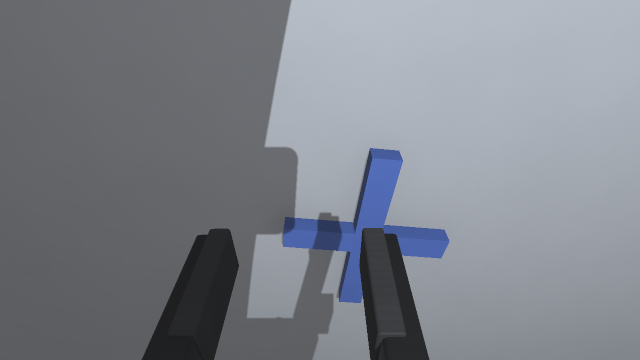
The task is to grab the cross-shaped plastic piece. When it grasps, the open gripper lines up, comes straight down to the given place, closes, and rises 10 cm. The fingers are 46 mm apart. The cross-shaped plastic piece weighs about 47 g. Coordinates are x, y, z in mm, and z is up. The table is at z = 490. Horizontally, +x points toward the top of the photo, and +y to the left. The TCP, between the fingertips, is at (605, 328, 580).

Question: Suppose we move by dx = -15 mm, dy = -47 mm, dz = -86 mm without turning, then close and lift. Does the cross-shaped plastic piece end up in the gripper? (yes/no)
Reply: yes

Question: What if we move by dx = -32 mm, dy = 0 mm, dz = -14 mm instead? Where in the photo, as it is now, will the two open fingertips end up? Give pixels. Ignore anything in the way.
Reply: (252, 274) and (352, 273)

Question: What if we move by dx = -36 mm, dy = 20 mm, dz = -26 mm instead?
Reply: (217, 258) and (309, 258)
